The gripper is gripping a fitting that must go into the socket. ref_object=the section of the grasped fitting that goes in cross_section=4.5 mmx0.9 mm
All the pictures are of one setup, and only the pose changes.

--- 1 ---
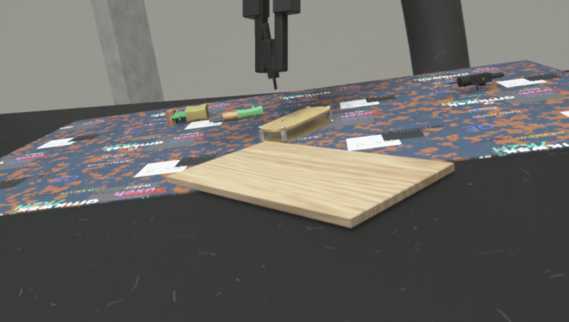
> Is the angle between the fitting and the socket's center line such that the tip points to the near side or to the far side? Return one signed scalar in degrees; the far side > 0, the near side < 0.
2.7
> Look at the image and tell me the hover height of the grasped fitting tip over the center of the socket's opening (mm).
28.7

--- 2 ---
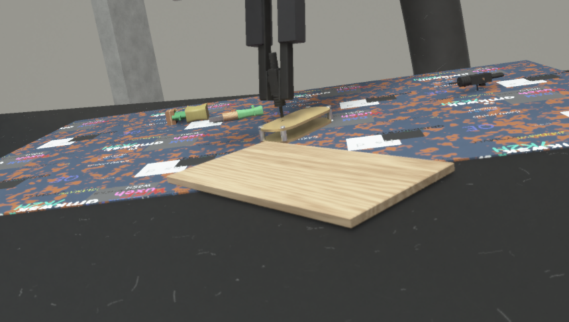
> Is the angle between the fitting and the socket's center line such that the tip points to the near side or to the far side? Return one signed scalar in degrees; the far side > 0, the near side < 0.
0.0
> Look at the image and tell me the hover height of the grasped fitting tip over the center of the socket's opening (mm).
2.9

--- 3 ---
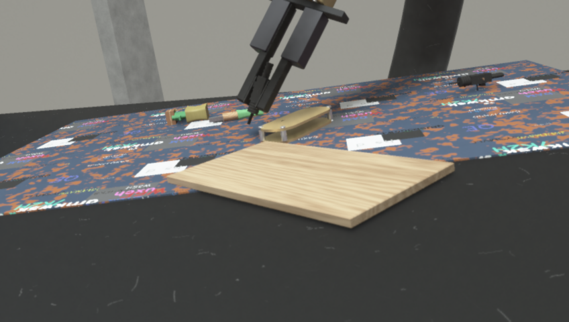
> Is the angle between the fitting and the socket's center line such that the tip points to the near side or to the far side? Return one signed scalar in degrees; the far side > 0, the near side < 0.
-4.5
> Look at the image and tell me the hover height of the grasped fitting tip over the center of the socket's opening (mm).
1.5

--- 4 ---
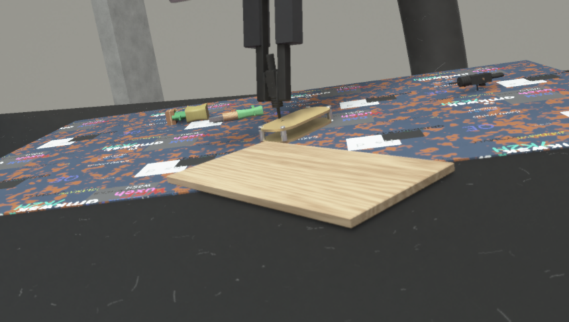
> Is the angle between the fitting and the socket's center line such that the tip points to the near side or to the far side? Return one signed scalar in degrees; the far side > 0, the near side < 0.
0.0
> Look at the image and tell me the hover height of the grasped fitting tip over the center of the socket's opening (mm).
1.8

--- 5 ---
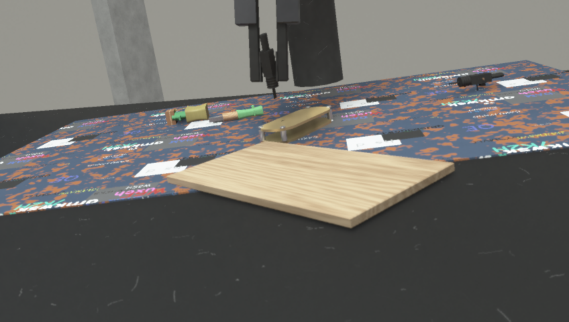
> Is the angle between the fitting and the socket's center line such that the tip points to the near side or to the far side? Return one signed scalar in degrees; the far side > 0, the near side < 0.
8.9
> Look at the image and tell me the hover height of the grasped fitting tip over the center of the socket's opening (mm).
21.3

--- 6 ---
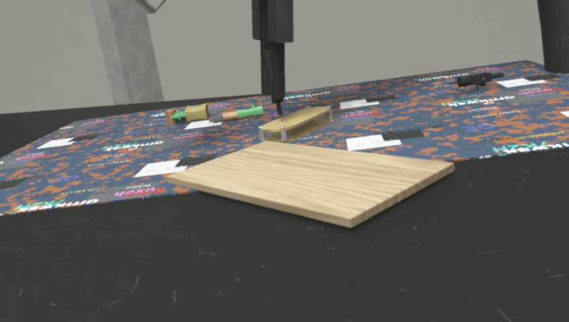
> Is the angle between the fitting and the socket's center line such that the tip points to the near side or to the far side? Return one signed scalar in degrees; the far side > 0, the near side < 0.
-4.8
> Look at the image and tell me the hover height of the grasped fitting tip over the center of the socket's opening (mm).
6.0

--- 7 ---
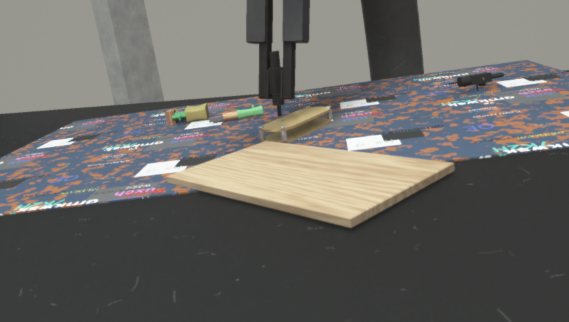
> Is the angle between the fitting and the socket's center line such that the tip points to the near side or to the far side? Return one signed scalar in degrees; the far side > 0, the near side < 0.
3.3
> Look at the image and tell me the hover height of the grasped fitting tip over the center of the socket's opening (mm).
4.2

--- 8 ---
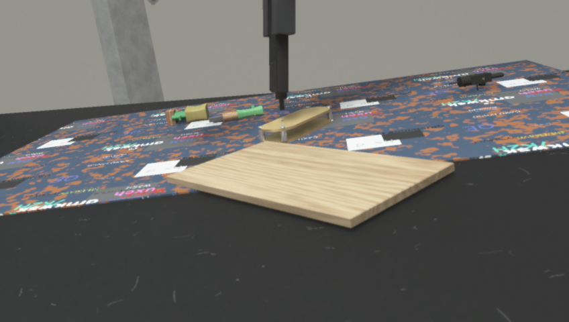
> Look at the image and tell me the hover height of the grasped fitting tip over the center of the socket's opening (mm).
9.8
